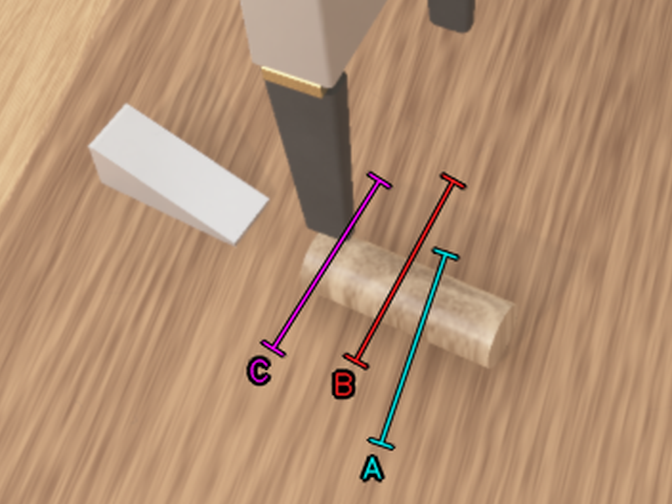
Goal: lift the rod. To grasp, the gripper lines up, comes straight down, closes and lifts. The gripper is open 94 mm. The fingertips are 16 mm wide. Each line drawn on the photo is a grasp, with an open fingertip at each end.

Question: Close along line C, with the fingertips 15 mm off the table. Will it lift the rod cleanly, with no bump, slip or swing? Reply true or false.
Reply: true
